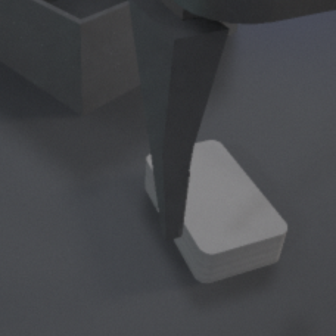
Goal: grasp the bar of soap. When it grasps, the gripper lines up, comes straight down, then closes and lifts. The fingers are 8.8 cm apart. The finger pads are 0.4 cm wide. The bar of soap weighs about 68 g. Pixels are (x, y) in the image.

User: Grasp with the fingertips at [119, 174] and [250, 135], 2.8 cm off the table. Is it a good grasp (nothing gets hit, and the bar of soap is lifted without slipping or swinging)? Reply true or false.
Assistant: false
